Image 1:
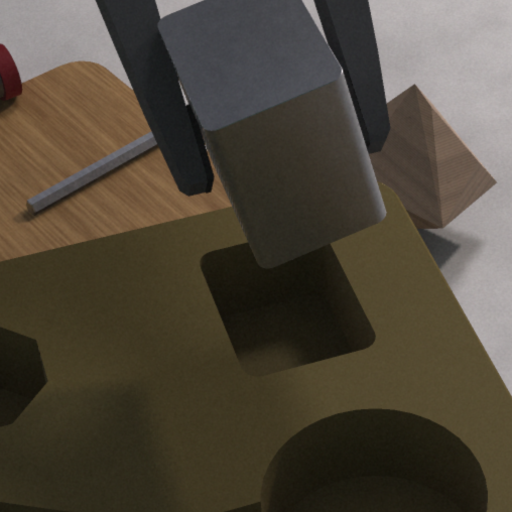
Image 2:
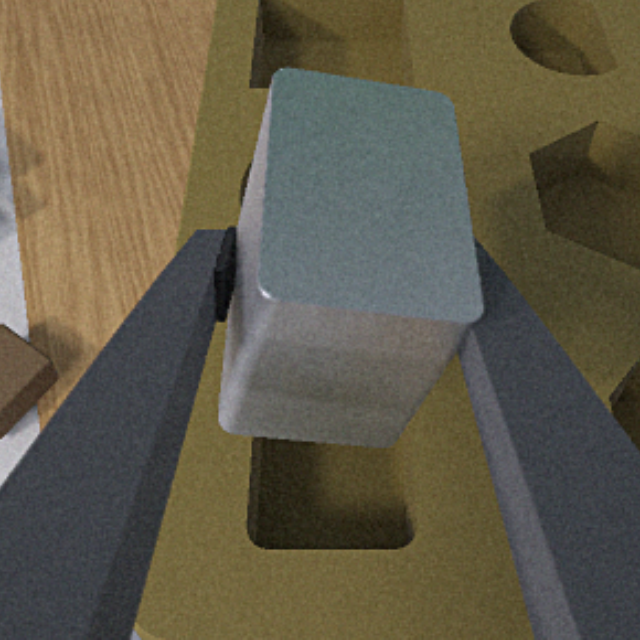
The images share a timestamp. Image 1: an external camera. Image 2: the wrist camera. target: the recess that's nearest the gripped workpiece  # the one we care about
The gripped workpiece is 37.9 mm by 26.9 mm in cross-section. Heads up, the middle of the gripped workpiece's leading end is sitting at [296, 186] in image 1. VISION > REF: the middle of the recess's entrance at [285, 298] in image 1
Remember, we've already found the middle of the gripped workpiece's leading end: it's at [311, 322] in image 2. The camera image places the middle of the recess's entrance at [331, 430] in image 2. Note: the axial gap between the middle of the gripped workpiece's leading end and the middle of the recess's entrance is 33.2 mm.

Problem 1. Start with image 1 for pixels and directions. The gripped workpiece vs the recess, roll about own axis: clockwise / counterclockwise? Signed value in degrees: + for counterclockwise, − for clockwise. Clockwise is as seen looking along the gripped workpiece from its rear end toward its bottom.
0
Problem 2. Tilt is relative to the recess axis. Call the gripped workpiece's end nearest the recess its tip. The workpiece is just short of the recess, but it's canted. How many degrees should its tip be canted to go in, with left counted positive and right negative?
+12°
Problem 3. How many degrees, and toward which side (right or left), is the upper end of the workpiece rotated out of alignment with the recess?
12° to the left
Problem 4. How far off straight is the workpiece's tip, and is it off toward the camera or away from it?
3°, away from the camera
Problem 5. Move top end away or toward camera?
away
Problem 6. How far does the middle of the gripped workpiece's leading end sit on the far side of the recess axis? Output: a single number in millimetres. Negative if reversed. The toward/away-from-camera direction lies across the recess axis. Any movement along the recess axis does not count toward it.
-2
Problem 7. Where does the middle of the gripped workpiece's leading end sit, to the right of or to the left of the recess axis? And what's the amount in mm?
4 mm right
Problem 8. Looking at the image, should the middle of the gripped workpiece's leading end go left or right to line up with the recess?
left
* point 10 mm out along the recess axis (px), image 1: [282, 264]
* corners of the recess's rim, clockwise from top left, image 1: [195, 255], [320, 224], [380, 344], [246, 380]
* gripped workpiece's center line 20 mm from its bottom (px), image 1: [270, 113]
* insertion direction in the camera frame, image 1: [0.02, 0.73, 0.69]
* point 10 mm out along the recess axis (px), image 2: [331, 406]
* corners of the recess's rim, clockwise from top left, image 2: [259, 331], [403, 331], [418, 549], [244, 549]
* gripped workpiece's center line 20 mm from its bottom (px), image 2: [339, 252]
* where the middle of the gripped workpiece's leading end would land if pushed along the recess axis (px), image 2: [315, 413]
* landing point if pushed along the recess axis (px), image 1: [303, 304]
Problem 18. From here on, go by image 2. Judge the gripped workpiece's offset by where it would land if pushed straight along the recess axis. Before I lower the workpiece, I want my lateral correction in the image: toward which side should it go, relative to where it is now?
The right.
